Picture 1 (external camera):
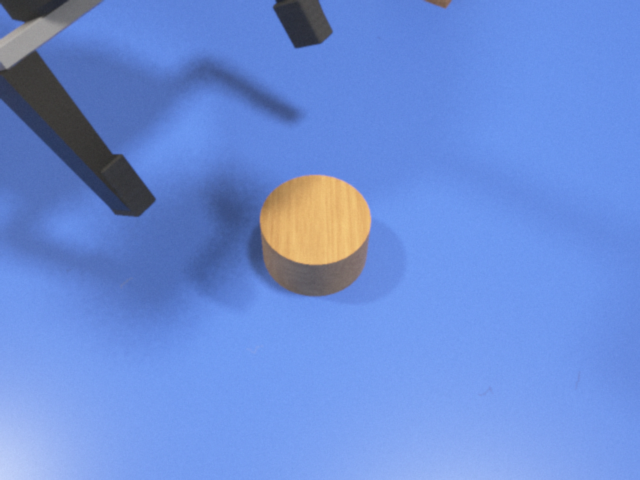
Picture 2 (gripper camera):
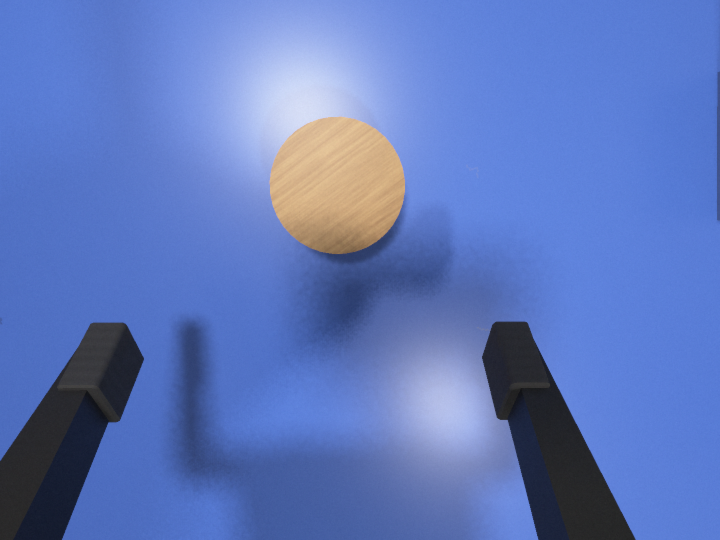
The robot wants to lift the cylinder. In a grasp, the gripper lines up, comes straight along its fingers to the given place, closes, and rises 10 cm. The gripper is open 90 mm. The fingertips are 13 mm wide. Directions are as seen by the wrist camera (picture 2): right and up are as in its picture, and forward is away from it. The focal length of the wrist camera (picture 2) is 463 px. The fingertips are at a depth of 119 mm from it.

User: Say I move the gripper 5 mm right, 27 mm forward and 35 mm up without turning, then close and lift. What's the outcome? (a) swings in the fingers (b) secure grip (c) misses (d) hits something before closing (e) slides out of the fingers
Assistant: b

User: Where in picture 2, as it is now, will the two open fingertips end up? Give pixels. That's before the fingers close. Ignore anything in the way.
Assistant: (194, 215) and (478, 216)

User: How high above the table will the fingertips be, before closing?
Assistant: 12 mm

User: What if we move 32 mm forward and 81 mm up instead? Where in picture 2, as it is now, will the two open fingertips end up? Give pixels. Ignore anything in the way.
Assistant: (184, 76) and (459, 78)

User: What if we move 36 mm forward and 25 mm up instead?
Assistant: (188, 250) and (457, 250)

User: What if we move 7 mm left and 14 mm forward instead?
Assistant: (134, 334) and (448, 333)

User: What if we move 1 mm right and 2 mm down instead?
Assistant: (139, 349) and (489, 348)
